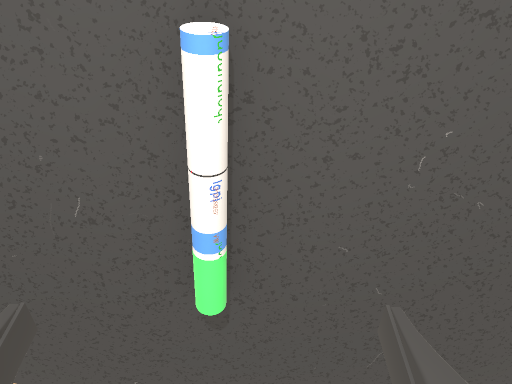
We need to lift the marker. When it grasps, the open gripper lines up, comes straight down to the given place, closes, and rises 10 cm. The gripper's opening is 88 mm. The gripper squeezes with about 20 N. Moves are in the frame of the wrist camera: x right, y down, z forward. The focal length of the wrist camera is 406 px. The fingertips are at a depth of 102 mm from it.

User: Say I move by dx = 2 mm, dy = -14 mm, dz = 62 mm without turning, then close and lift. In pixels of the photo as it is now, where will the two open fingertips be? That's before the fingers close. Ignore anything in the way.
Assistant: (120, 234) and (338, 236)

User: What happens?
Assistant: The fingers miss it, and close on air.

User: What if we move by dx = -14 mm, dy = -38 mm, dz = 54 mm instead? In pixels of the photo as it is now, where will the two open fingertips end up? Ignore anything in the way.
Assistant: (71, 174) and (300, 177)
